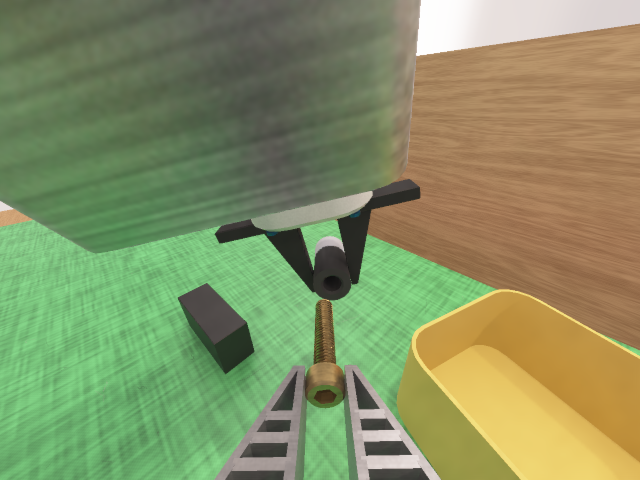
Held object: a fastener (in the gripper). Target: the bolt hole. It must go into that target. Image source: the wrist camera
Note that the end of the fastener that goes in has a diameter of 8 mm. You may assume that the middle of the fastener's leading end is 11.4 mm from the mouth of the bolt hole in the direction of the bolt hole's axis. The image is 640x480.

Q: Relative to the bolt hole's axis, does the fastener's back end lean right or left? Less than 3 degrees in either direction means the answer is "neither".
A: neither
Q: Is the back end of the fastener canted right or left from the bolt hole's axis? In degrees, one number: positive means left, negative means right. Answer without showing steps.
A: 0
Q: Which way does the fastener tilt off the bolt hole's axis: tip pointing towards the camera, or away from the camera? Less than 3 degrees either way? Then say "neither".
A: neither
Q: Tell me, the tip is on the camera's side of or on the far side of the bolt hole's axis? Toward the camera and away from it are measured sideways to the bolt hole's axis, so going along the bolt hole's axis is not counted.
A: far side
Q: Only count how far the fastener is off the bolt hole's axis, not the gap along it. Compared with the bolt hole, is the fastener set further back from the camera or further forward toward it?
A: Further back
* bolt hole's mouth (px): [332, 284]
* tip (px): [324, 305]
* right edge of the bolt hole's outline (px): [341, 284]
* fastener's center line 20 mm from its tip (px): [324, 339]
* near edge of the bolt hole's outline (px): [332, 277]
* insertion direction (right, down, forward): [-0.01, -0.40, 0.92]
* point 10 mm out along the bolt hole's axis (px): [333, 297]
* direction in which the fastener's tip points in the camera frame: [-0.01, -0.40, 0.92]
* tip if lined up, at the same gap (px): [333, 299]
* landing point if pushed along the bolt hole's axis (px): [323, 290]
